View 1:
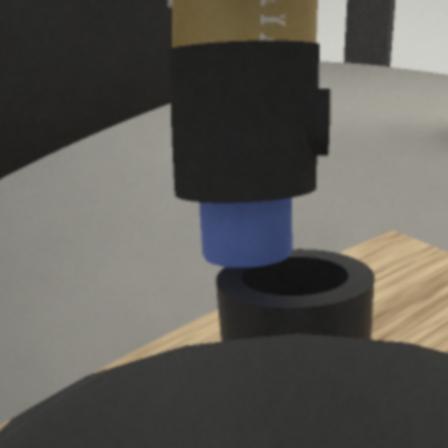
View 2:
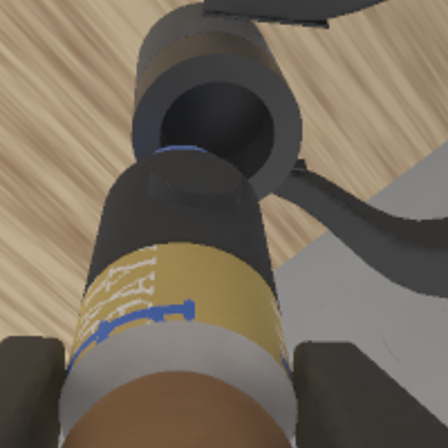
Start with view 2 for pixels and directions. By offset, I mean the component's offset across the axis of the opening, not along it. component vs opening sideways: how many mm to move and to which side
7.1 mm, right
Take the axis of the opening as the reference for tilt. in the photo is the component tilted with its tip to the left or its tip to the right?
right
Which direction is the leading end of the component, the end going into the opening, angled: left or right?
right
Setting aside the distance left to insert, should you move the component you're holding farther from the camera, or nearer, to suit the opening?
Nearer
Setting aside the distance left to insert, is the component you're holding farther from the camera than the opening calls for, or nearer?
Farther
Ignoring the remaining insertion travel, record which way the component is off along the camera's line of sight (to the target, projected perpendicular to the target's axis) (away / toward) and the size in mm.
Away, 7.8 mm
